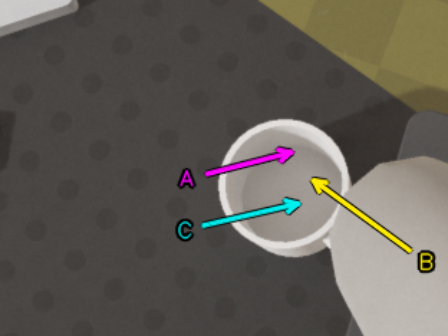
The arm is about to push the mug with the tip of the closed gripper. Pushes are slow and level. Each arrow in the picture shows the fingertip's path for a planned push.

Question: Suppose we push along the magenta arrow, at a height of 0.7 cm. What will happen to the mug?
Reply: It slides, and turns clockwise by about 30° (seen from above).
